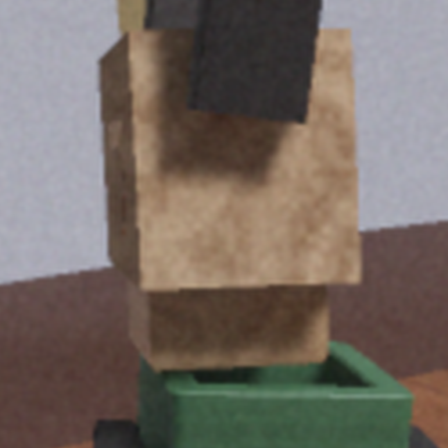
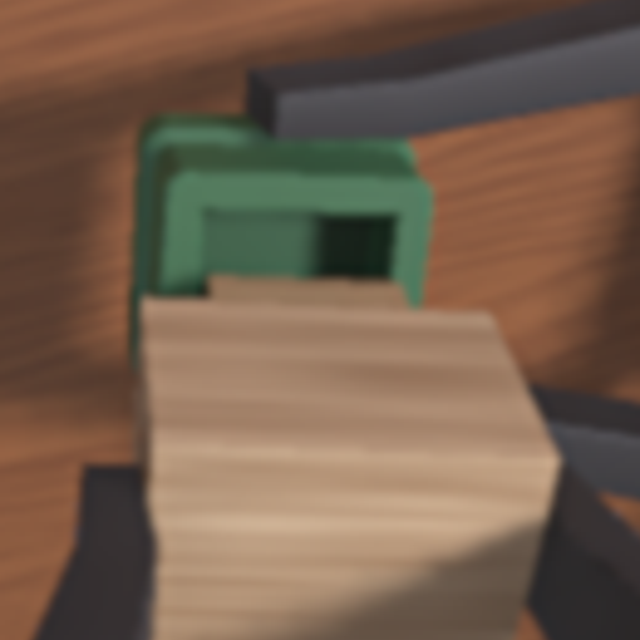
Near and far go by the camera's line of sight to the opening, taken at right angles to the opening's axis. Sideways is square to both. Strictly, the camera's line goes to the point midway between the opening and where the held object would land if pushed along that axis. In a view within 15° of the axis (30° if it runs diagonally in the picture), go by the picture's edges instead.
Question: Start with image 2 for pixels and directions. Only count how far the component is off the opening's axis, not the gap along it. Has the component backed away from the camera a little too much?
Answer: Yes
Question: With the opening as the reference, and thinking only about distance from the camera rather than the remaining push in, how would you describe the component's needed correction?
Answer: Closer to the camera
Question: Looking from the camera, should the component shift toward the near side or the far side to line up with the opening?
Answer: Near side
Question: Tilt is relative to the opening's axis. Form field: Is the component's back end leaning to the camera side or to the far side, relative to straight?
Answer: The back end leans 2° to the far side.
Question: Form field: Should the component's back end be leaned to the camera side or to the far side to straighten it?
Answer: The back end should be leaned 2° to the camera side.
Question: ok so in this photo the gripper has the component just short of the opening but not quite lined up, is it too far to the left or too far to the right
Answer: too far to the left
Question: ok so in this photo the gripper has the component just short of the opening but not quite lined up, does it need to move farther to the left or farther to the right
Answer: farther to the right
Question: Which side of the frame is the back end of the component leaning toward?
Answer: Left
